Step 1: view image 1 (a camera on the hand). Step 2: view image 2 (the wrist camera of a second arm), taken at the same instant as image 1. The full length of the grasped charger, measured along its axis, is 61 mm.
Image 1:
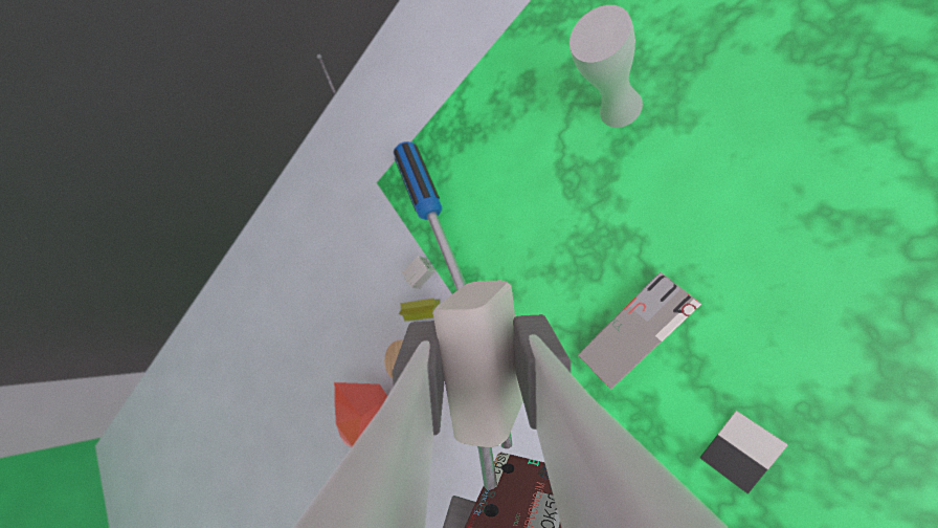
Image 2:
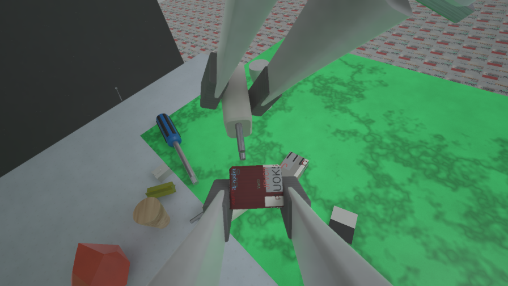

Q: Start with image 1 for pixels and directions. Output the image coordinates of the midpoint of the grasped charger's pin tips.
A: (499,464)
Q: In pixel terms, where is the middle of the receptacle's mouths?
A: (500,487)
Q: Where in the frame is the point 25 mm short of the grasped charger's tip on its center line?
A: (489,398)
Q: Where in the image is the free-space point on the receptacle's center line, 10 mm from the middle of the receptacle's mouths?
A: (499,463)
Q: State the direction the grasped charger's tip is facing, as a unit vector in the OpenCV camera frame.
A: [0.14, 0.97, 0.19]
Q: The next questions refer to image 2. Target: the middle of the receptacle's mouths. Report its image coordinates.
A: (242,171)
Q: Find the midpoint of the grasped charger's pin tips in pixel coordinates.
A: (242,156)
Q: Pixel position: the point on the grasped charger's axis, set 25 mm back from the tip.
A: (238,120)
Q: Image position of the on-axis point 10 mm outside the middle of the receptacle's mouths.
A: (242,155)
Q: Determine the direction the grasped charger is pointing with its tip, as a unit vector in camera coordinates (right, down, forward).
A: [0.14, 0.94, -0.32]
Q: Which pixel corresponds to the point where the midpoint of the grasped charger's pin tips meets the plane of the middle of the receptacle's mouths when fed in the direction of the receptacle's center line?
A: (243,171)
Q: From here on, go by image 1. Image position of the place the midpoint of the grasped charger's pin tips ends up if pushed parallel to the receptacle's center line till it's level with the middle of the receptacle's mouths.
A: (500,487)
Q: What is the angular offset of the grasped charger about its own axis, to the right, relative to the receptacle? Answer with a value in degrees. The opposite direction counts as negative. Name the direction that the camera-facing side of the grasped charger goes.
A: 1
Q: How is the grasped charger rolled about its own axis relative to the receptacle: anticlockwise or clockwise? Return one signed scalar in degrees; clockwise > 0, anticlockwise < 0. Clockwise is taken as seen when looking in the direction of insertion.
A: -1
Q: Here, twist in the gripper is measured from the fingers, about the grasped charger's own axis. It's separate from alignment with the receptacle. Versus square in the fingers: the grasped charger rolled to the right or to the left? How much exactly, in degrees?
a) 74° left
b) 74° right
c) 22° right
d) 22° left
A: d
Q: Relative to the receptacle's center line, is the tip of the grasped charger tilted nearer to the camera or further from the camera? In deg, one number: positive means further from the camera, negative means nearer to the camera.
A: -2
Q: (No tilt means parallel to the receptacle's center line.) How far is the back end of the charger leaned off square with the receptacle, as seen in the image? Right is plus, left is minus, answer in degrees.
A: -5°
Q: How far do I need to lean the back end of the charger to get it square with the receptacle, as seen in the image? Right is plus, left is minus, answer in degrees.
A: 5°
